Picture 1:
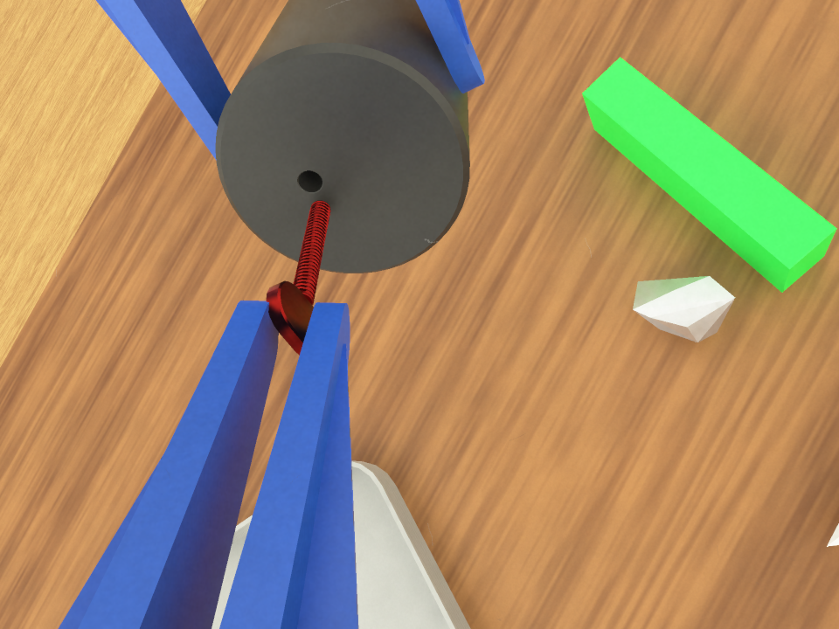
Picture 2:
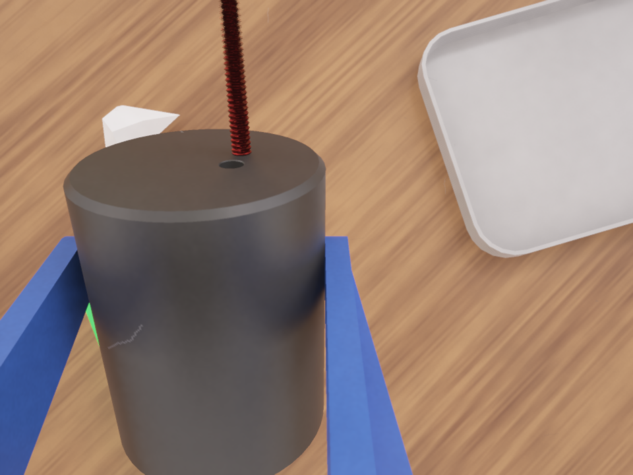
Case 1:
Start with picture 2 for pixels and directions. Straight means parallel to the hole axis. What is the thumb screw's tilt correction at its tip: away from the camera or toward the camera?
The tip needs 2° away from the camera.

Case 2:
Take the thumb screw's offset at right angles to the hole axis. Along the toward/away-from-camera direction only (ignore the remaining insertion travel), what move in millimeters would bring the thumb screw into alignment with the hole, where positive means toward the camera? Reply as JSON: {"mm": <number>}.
{"mm": 5.4}

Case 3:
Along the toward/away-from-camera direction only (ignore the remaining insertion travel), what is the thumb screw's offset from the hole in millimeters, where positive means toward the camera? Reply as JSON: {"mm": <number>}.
{"mm": -5.4}

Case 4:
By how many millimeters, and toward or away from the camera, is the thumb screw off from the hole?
5.4 mm away from the camera.

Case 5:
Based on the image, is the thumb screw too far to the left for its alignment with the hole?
No

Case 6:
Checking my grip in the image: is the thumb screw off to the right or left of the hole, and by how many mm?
Right, 2.1 mm
